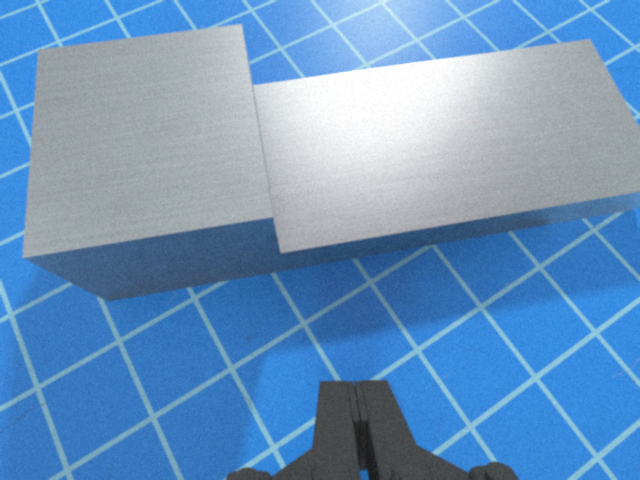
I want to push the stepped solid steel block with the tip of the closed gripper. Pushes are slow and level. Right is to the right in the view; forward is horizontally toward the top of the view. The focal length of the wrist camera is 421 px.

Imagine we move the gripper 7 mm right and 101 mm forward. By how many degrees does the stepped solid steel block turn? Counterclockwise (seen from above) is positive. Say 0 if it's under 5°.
35
